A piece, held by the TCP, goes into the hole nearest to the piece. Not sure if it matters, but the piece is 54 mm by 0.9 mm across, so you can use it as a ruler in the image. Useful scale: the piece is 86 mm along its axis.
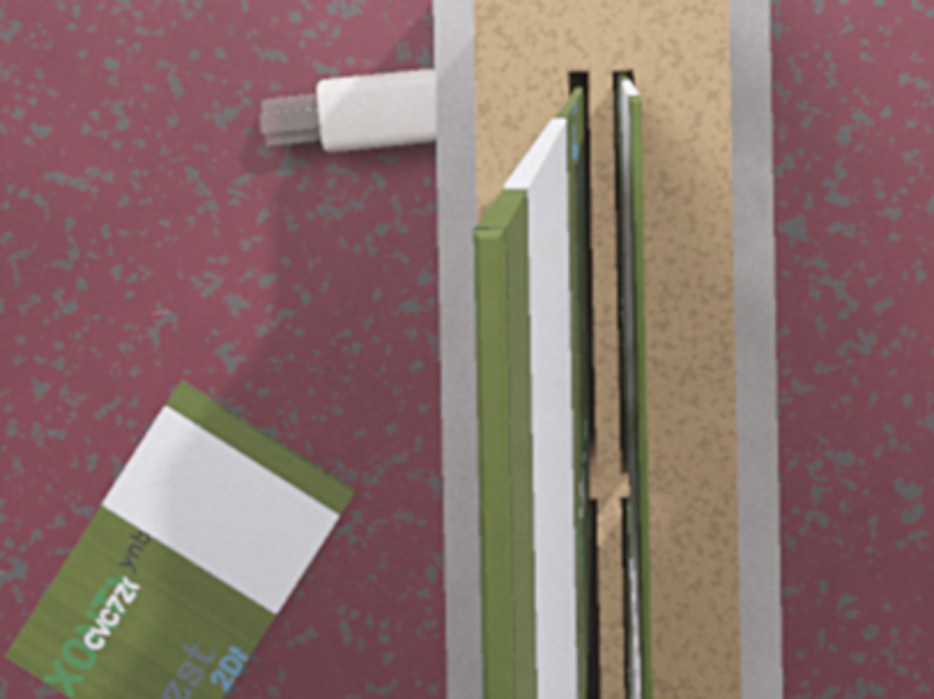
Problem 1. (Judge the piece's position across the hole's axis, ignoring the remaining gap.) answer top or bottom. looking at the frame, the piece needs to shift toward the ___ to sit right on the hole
top
